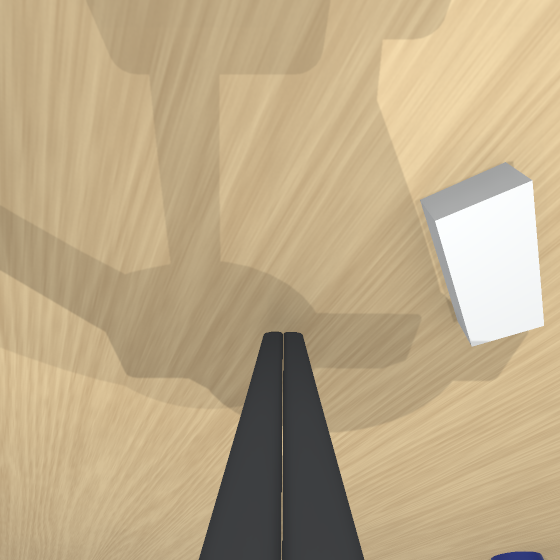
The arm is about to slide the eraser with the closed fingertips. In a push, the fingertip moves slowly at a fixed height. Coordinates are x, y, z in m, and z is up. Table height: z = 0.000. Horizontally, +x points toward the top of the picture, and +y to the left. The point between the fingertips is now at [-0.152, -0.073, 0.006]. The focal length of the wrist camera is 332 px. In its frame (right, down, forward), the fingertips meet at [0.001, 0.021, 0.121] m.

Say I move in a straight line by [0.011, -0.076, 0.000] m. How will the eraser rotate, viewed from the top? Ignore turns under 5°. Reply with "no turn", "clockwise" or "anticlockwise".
anticlockwise

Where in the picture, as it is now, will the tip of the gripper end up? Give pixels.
[505, 320]

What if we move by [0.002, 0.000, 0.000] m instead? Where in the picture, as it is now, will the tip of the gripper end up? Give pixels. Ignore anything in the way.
[283, 334]

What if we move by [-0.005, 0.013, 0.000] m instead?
[247, 347]

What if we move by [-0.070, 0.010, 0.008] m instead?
[260, 447]
